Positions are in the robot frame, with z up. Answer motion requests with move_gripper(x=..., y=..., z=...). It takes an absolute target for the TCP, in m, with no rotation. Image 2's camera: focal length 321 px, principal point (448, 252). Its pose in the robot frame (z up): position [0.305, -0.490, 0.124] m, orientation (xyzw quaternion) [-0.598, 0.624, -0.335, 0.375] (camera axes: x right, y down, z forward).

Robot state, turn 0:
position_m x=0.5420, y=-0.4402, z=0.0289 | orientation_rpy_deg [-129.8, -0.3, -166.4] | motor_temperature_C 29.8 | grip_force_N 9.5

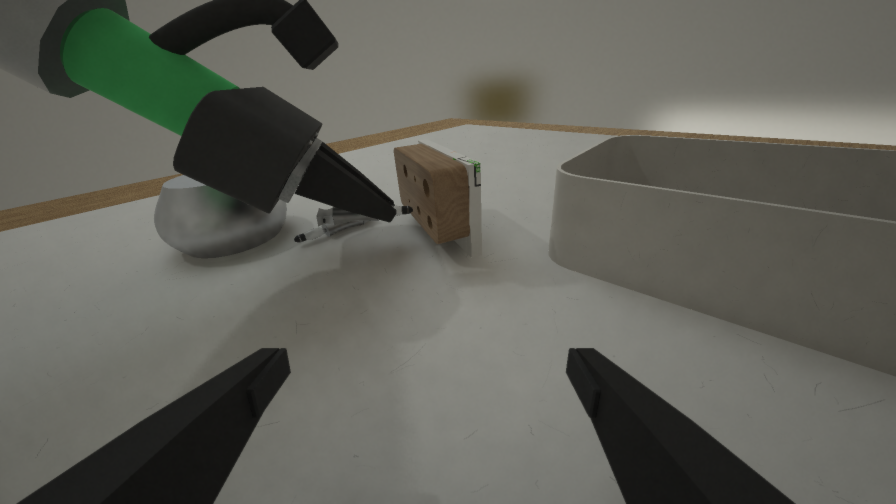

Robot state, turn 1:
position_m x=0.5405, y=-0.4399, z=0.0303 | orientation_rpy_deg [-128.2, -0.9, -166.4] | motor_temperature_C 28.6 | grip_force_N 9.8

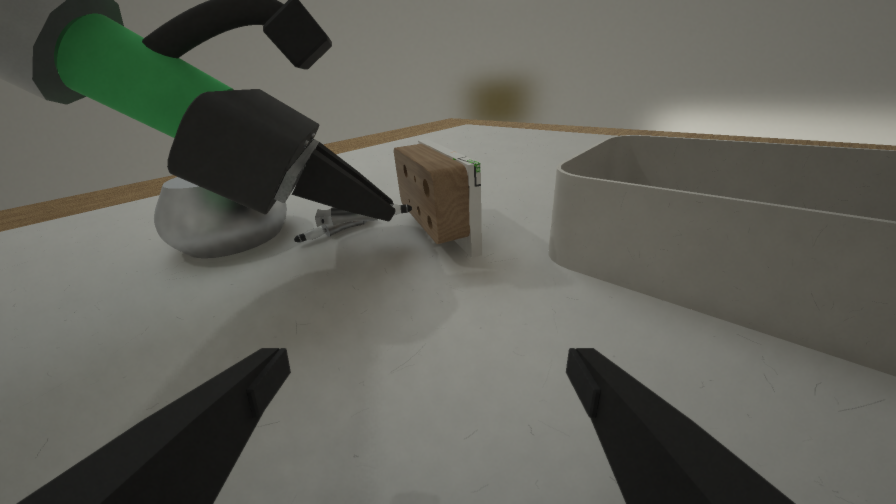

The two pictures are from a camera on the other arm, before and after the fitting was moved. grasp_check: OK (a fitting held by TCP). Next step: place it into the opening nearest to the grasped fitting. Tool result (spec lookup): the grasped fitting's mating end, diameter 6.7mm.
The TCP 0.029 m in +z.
move_gripper(x=0.5405, y=-0.4399, z=0.0593)
